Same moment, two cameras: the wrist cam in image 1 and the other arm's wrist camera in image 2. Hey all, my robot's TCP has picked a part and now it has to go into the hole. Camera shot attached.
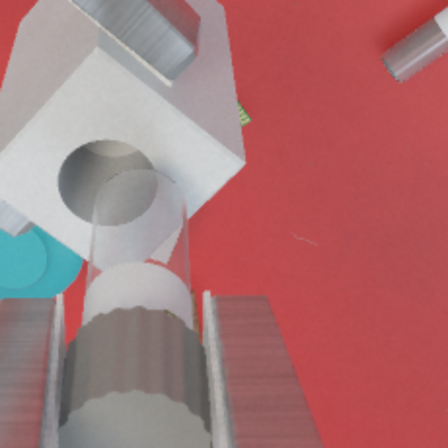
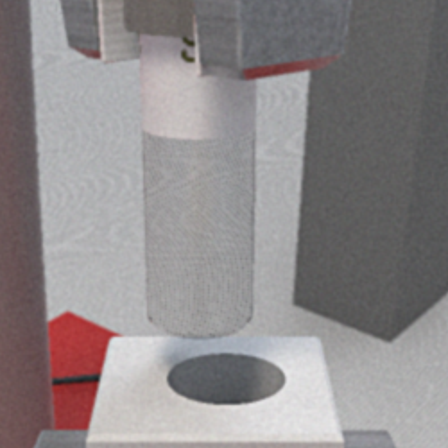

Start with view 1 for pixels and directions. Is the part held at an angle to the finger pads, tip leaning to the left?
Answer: No

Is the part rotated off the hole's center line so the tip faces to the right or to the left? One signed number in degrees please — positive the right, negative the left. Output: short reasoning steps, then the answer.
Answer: Tip at [140, 205]
30 mm back along its center line: [137, 334]
If it were straight, that would be at [137, 334]
The difference has a component of 0.0 px to the right
At about 8.35 px/mm, that's 0.0 / 8.35 = 0.0 mm
Its tail end leans asin(0.0 / 30) = 0° that way
Final answer: 0

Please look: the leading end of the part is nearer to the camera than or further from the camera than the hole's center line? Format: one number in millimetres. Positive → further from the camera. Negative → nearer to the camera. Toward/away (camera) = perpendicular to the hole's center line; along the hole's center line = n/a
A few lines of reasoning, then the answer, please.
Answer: View 1: tip at [140, 205], hole at [107, 183]
View 2: tip at [200, 320], hole at [226, 377]
Let g be the gap along the axis, d the offset away from view 1's camera, and s the offset to the right in view 1
s ≈ 5.0 mm
In view 1 it looks 2.7 mm out along the axis: 0.5 g + 0.87 d - 0.03 s = 2.7
In view 2 it looks 7.2 mm out along the axis: 0.9 g + 0.27 d + 0.34 s = 7.2
Solving: g = 6.2 mm, d = -0.3 mm
Final answer: -0.3

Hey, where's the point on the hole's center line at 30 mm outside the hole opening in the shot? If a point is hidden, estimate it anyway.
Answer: [98, 304]

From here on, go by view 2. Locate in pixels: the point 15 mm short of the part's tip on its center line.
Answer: [199, 204]

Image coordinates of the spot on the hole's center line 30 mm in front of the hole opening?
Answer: [227, 139]

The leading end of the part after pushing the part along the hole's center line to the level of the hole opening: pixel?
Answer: [200, 365]

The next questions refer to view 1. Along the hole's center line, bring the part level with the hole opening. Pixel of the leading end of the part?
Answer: [141, 183]

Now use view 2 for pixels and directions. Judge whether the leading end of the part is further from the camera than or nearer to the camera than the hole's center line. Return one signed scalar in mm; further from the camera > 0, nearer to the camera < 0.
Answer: 3.7

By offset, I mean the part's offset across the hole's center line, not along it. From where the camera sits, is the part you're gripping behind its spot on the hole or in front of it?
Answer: Behind
